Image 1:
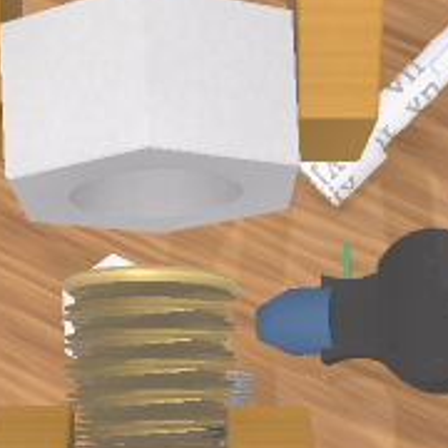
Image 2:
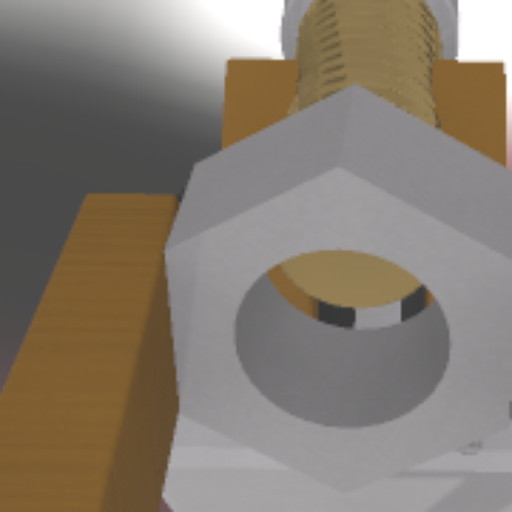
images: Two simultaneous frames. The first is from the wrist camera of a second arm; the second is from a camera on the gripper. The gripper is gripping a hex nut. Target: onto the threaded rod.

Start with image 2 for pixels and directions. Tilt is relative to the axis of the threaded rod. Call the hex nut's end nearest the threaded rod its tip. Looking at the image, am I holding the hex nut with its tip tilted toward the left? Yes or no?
No
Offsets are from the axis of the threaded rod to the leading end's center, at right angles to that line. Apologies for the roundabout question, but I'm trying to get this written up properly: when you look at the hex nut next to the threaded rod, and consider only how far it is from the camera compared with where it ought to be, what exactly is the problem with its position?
It's too close to the camera
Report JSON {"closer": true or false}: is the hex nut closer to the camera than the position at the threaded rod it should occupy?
{"closer": true}
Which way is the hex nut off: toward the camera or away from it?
Toward the camera, 6 mm.
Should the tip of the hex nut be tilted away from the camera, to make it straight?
No
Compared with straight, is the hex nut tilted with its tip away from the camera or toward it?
It's tilted with its tip away from the camera.
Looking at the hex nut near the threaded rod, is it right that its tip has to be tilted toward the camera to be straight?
Yes
